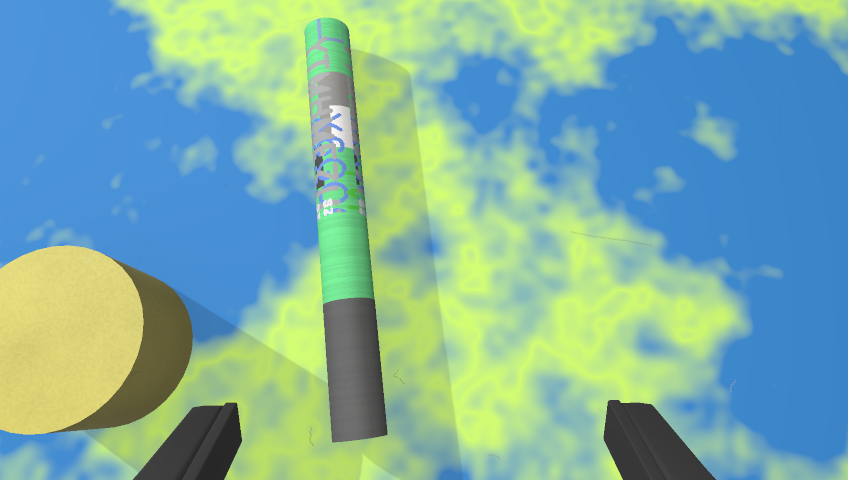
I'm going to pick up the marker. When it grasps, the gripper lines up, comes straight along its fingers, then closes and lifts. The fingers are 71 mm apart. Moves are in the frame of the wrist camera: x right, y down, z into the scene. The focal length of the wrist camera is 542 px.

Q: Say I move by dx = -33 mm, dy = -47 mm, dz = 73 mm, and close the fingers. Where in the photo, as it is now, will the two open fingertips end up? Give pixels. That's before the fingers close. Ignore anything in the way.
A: (215, 204) and (430, 203)

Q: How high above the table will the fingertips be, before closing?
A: 8 mm

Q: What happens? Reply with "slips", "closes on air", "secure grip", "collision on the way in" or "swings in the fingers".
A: secure grip
